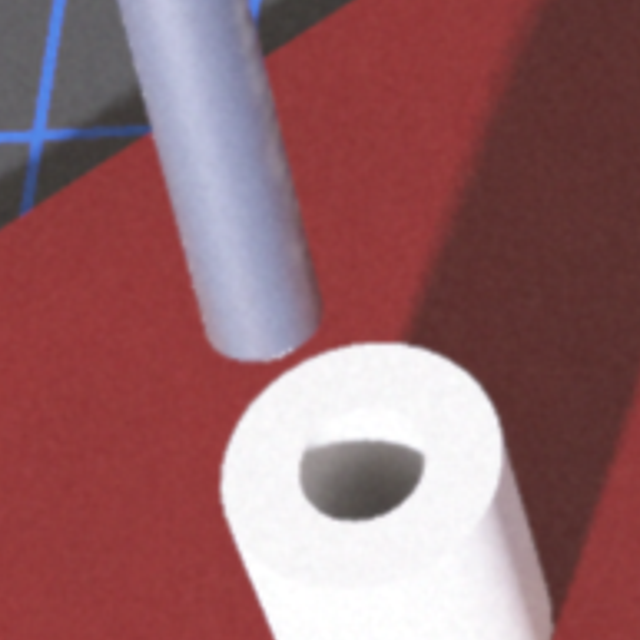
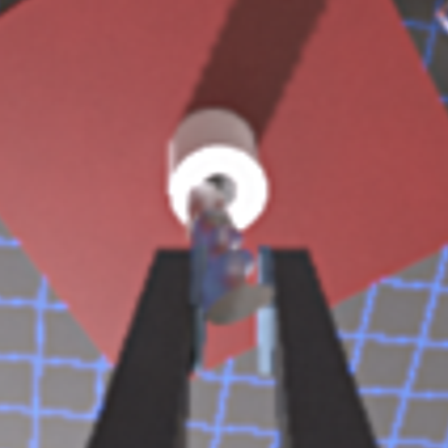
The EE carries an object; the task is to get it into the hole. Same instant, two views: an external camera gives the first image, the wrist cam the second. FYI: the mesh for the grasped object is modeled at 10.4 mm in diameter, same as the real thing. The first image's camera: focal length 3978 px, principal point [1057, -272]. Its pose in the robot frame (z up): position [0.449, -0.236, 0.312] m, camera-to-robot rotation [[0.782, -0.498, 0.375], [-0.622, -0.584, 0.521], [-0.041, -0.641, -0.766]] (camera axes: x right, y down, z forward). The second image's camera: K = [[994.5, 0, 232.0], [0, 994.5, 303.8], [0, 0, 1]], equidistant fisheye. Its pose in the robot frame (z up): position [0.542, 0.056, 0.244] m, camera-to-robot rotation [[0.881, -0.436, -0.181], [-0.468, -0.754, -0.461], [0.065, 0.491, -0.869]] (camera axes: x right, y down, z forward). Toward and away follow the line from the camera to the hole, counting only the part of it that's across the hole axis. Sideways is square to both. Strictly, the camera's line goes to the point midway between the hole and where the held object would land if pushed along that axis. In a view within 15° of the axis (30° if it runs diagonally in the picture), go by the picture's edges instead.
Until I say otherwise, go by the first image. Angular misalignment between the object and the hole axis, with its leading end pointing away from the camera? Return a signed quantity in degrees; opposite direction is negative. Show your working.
If it were straight, the object would be seen about 34° from end-on
It's seen about 50° from end-on
Its back end leans 50 - 34 = 16° farther from the camera, so its leading end points closer to the camera
=> -16

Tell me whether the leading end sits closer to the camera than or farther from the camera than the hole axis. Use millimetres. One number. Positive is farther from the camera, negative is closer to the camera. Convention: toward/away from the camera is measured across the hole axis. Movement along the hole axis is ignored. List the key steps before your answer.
The first image: leading end at [267, 328], hole at [362, 465]
The second image: leading end at [202, 201], hole at [218, 191]
Let g be the gap along the axis, d the offset away from the first image's camera, and s the offset to the right in the first image
s ≈ -3.8 mm
In the first image it looks 14.3 mm out along the axis: 0.53 g + 0.85 d + 0.01 s = 14.3
In the second image it looks 2.1 mm out along the axis: 0.39 g - 0.91 d - 0.1 s = 2.1
Solving: g = 17.8 mm, d = 5.8 mm
=> 5.8
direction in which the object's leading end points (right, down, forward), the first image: [0.08, 0.83, 0.56]
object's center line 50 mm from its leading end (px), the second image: [213, 232]
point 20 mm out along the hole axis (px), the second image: [222, 221]
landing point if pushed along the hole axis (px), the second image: [200, 175]
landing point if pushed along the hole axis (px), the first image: [305, 429]
